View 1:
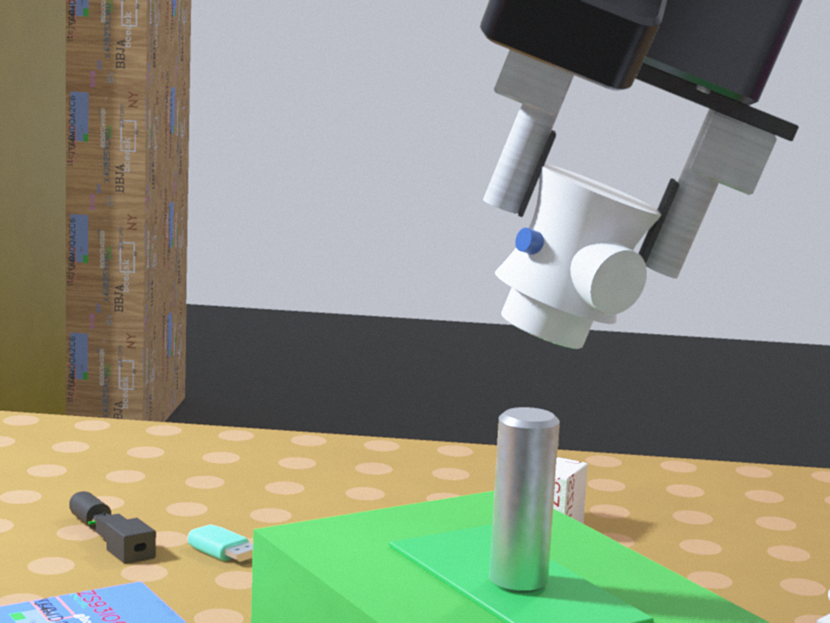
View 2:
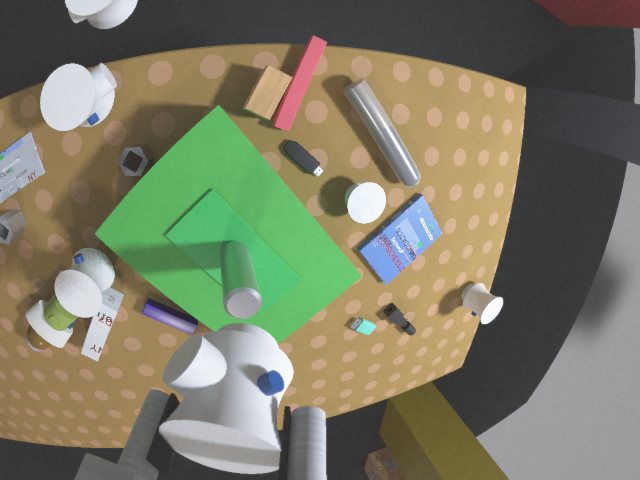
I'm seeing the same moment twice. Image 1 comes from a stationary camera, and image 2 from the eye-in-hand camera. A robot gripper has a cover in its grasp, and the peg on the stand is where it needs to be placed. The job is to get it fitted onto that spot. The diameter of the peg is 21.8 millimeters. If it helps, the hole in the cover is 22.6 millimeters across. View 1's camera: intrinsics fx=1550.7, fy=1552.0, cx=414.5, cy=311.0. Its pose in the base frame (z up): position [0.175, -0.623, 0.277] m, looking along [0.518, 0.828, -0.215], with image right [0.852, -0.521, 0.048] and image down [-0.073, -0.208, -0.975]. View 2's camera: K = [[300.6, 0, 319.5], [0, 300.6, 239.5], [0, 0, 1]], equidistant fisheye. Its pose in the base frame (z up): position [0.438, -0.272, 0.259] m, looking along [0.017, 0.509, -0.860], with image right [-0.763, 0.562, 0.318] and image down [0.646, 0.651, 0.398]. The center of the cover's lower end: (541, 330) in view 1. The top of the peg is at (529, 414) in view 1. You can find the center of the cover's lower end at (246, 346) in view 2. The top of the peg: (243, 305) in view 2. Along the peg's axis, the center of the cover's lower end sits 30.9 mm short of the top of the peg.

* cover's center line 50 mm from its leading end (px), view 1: (596, 200)
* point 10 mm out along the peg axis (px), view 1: (531, 387)
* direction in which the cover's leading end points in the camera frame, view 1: [-0.37, 0.91, 0.20]
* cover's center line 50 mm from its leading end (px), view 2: (223, 441)
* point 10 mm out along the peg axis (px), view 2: (245, 316)
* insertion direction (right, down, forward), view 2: [-0.32, -0.40, 0.86]
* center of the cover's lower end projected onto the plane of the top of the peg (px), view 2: (239, 308)
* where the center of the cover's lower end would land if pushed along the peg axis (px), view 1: (536, 413)
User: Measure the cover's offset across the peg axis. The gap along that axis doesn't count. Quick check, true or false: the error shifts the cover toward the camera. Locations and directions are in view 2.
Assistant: False
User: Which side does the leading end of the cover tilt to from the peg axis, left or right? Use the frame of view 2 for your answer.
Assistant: right
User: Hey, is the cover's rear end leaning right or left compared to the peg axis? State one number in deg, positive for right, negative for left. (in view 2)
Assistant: -18.7
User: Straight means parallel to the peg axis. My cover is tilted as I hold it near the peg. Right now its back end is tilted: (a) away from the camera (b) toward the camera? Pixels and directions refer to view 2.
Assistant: a
